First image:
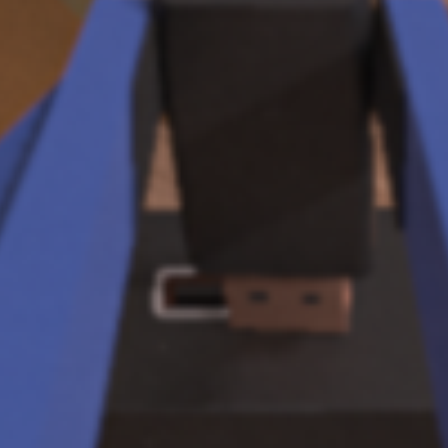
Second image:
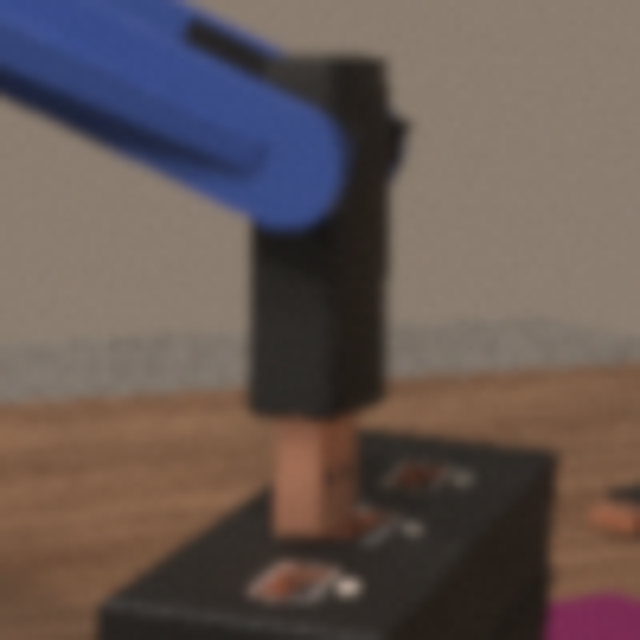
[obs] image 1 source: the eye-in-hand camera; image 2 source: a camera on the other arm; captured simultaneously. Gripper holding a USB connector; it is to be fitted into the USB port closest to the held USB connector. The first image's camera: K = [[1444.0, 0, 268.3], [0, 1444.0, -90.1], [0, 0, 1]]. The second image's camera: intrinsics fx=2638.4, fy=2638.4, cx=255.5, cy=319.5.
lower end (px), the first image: (289,311)
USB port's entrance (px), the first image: (220,291)
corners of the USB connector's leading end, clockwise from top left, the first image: (233,291), (348,295), (346,333), (229,328)
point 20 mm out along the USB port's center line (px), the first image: (212,157)
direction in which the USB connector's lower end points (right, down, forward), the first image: [0.06, 0.76, 0.64]
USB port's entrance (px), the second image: (362,524)
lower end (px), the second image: (316,528)
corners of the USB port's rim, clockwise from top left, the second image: (325,533), (353,510), (397,516), (371,539)
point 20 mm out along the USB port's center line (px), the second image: (377,334)
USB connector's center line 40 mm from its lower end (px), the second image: (323,132)
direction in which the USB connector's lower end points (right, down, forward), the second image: [-0.02, 1.00, 0.09]
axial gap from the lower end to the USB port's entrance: 0.7 mm
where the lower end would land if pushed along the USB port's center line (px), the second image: (315,534)
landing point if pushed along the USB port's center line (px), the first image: (289,316)
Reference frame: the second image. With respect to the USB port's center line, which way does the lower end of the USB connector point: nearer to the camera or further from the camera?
nearer
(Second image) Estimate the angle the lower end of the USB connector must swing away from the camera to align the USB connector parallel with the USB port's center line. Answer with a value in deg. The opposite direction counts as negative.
3.3
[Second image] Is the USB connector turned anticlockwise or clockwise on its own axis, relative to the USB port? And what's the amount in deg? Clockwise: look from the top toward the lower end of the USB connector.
clockwise, 5.2°
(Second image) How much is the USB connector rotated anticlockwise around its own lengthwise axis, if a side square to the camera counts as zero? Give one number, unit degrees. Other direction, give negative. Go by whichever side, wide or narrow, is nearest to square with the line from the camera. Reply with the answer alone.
-19.1
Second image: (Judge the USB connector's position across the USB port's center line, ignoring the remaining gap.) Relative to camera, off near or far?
Near
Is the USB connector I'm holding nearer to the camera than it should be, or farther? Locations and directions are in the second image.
It's nearer than it should be.
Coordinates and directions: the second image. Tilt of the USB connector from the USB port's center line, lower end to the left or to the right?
right
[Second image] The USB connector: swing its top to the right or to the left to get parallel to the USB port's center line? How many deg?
right, 3.3°
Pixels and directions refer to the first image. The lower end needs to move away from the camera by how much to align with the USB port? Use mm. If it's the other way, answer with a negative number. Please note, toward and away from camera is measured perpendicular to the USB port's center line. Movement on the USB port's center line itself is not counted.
3.4
